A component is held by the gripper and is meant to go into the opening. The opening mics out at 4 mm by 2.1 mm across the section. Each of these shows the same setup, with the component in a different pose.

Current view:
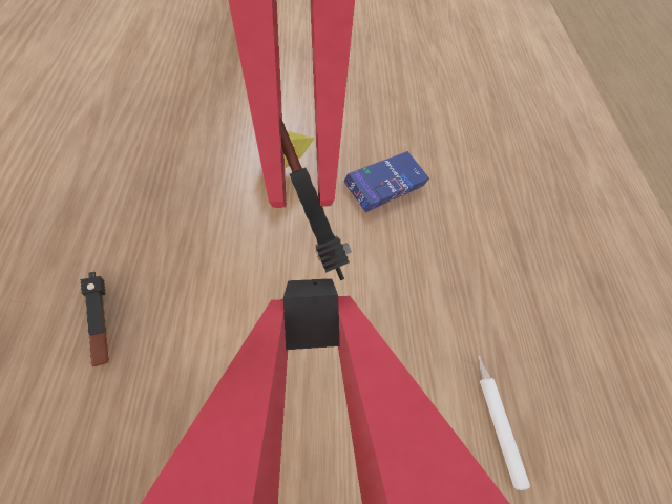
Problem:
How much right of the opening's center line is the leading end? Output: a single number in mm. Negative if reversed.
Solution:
9.2
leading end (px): (342, 279)

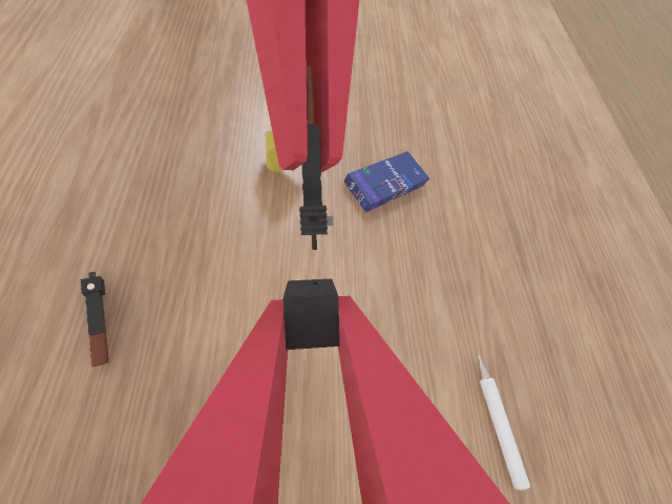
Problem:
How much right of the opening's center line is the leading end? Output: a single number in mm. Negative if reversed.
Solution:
0.0
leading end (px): (314, 249)

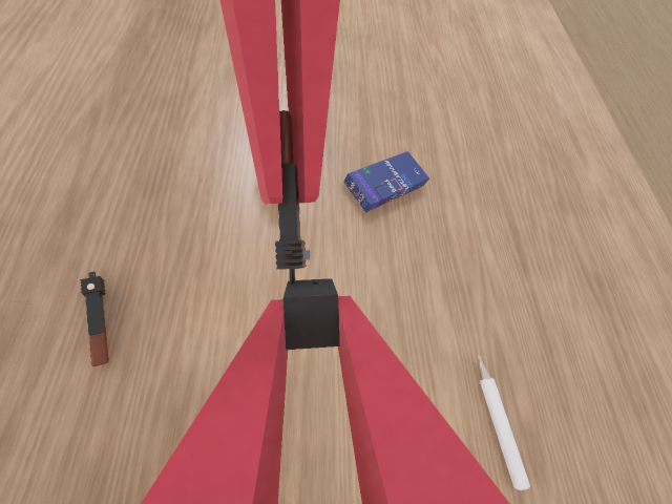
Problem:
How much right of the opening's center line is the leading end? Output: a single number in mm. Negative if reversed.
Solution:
-8.0
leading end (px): (292, 283)
